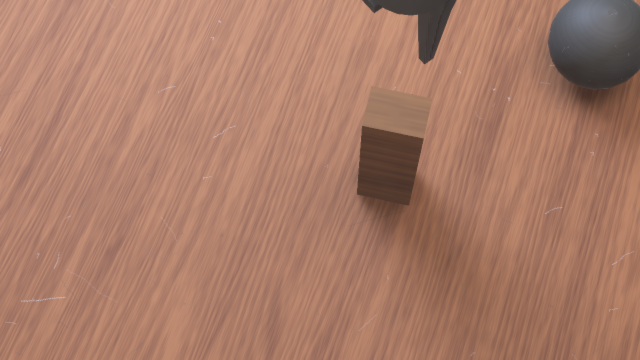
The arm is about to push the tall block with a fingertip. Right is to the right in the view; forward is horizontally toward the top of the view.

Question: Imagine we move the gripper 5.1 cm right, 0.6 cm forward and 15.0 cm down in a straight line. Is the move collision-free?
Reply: Yes.
